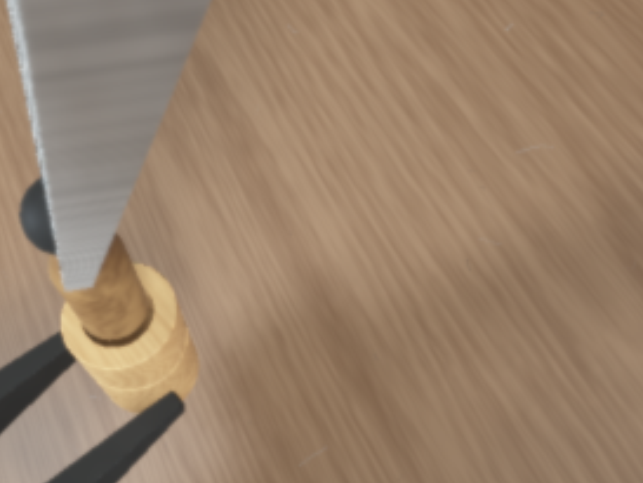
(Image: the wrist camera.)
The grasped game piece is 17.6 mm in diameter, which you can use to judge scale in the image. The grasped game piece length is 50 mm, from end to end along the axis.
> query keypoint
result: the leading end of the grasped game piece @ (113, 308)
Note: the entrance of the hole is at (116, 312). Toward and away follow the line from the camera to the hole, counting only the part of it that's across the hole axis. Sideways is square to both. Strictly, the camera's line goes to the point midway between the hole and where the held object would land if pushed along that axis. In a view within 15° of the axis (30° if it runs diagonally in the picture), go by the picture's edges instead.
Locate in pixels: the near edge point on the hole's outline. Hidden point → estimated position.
(134, 342)
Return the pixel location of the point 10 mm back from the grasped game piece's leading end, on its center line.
(103, 290)
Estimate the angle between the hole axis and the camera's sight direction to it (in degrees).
31
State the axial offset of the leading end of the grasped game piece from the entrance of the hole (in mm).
6
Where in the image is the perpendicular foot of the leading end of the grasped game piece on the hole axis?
(110, 303)
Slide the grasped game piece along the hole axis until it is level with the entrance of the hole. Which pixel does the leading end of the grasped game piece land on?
(119, 317)
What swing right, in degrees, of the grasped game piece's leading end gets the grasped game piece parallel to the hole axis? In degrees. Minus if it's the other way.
1
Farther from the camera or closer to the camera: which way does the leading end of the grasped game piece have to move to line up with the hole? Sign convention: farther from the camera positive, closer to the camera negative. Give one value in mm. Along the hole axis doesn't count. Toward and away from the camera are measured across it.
2
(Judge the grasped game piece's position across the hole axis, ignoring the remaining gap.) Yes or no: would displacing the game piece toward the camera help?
No
